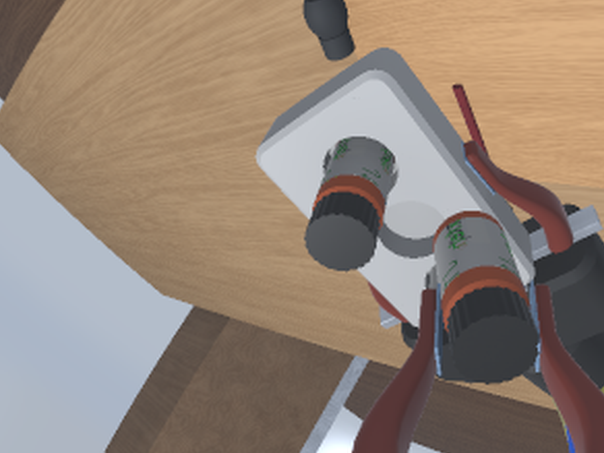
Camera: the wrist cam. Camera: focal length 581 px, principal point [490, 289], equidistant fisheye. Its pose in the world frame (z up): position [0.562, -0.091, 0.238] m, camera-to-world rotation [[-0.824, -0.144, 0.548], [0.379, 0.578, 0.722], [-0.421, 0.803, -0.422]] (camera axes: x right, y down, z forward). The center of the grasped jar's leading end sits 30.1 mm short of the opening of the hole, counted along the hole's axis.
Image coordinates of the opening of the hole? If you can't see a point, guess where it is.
[412, 230]

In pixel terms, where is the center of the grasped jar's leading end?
[468, 240]

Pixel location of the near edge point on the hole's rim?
[413, 201]

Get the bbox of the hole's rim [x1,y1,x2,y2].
[376, 201, 447, 258]

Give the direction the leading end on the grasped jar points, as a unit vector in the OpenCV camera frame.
[-0.15, -0.56, 0.82]

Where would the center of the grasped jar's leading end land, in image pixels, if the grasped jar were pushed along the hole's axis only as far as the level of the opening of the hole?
[468, 188]

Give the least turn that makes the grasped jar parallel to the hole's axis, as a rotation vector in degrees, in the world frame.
[-5, 10, -2]

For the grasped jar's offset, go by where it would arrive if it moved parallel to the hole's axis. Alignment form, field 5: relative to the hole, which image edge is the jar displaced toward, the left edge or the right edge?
Right edge

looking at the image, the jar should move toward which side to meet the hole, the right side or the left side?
the left side

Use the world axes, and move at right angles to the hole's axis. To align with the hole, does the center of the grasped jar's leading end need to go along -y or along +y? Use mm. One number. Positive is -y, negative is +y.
-8

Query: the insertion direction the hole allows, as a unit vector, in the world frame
[0.52, 0.13, -0.84]

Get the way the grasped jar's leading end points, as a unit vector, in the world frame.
[0.65, 0.21, -0.73]

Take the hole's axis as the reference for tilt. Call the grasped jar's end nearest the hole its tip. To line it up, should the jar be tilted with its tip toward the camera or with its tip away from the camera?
Tilt it 9° with its tip toward the camera.

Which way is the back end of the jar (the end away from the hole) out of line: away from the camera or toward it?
Toward it

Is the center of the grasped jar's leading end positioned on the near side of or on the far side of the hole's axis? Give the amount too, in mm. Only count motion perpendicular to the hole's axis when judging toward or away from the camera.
near side, 20 mm

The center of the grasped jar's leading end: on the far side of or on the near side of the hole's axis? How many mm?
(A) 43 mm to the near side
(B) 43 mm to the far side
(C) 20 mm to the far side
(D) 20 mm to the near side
D

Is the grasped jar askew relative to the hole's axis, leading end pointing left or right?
left
